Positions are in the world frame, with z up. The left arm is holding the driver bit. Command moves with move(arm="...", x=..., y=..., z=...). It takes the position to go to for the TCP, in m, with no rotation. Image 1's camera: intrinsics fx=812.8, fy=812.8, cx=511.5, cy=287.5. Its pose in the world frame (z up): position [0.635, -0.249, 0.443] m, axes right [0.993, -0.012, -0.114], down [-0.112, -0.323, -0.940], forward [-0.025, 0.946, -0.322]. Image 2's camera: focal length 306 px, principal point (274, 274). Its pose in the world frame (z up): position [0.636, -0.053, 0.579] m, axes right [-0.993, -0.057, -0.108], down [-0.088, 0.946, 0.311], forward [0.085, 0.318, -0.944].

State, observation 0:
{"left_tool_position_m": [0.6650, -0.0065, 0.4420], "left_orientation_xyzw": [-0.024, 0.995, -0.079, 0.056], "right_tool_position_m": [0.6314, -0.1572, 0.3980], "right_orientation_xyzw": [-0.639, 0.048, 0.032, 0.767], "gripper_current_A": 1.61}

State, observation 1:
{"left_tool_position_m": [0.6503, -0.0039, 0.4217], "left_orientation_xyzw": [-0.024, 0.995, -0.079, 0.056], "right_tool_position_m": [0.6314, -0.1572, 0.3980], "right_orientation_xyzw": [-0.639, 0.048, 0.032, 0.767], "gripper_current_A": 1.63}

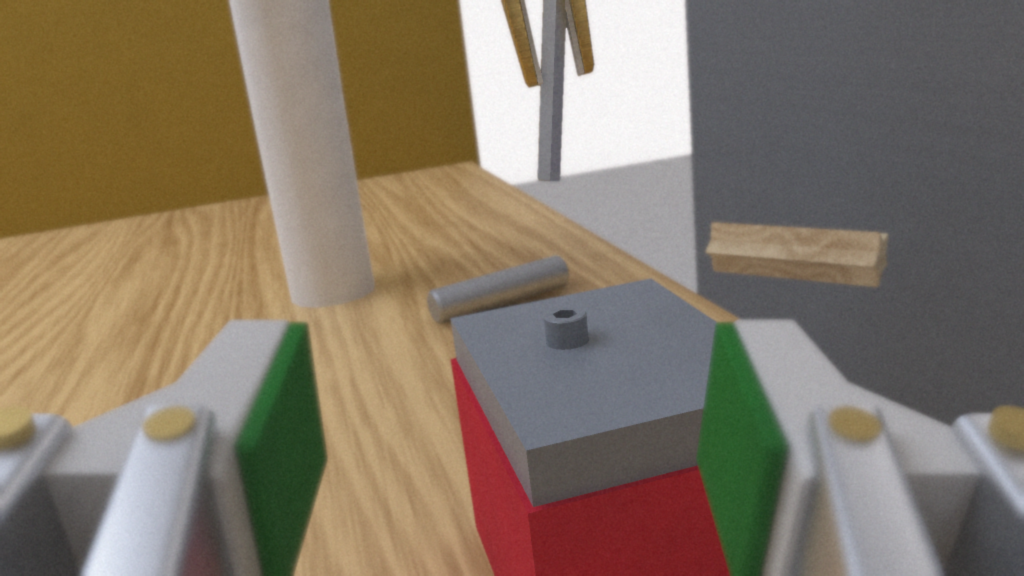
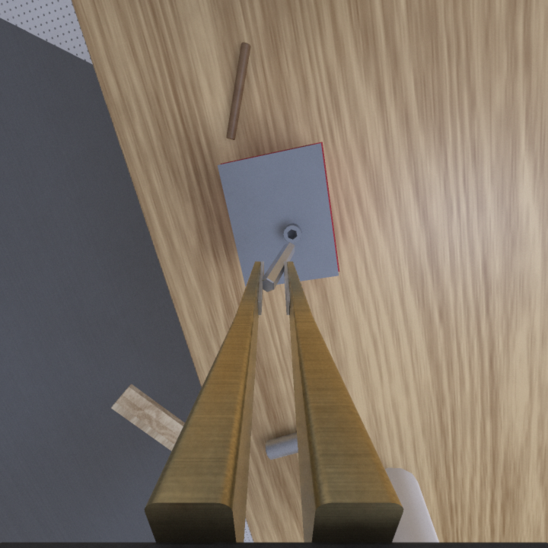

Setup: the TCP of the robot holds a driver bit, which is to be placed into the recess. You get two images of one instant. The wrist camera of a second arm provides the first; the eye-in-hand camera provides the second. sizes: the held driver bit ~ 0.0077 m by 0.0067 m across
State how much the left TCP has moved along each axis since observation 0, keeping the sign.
[-0.0147, 0.0026, -0.0203]
